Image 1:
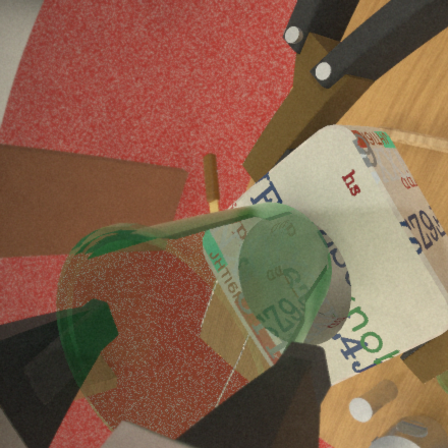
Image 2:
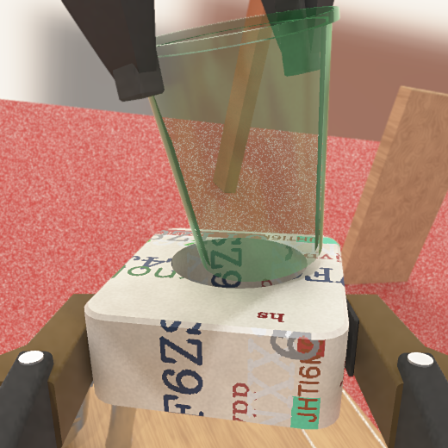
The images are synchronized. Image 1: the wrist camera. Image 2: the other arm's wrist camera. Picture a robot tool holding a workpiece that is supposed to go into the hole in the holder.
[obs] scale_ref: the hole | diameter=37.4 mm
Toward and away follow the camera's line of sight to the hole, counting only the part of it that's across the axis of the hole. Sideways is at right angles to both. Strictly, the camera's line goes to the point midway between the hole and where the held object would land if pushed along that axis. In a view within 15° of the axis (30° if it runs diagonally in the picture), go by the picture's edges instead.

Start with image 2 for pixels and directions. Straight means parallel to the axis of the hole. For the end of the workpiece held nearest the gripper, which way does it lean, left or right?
left
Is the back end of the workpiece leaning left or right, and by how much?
Left, 8°
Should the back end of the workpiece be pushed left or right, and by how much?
Right, 8°
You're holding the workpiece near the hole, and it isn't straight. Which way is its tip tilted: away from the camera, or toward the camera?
away
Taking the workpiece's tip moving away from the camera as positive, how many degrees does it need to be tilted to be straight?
-8°
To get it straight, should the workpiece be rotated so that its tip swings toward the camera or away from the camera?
Toward the camera
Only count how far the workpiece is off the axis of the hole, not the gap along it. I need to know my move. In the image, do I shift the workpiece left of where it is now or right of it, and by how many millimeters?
Left of it, 6 mm
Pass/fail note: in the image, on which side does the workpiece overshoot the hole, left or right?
Right
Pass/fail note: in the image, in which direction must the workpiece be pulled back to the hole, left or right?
Left
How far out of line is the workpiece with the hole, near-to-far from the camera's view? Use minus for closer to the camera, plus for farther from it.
-3 mm
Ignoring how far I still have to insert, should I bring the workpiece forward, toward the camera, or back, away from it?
I should bring it back.
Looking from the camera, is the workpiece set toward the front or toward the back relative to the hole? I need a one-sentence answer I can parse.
It is set toward the front.
